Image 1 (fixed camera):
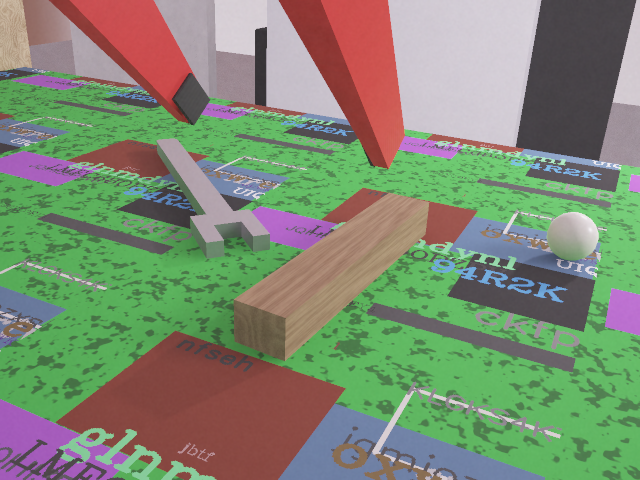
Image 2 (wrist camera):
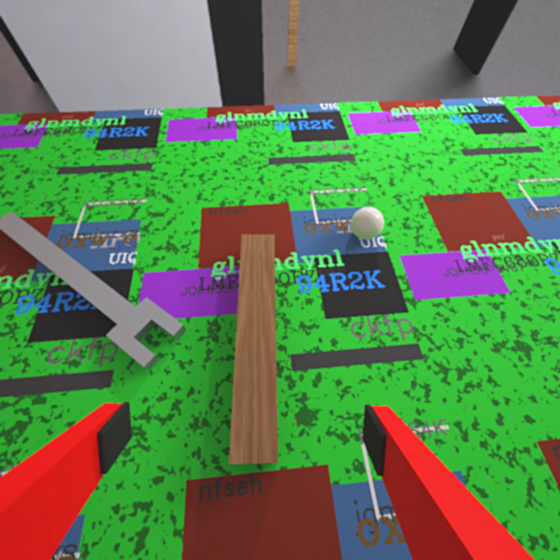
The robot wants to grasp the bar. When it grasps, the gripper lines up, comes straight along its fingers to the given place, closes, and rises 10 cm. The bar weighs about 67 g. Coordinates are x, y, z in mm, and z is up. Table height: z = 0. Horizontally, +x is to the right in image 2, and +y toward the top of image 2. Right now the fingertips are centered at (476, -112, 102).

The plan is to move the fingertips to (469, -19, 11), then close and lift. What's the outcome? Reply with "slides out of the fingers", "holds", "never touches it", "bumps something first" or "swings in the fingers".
holds
